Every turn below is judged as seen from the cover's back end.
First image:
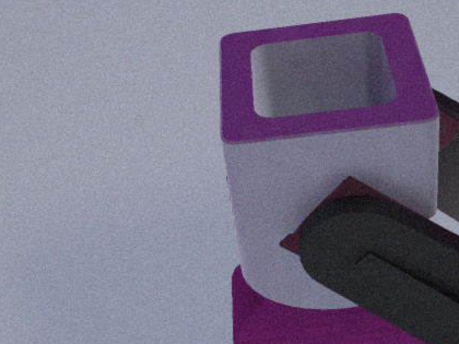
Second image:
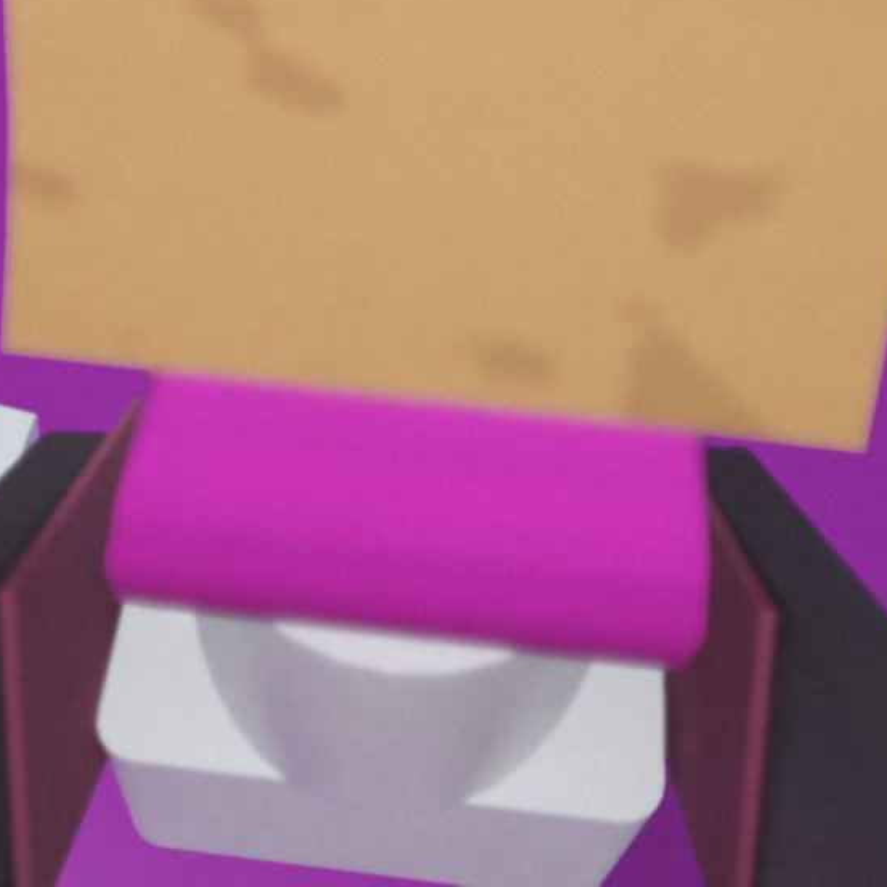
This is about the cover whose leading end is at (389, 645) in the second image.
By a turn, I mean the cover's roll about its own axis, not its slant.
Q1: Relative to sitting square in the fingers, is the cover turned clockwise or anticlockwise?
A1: Clockwise
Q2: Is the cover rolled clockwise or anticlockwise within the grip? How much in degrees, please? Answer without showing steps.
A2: 4.4° clockwise
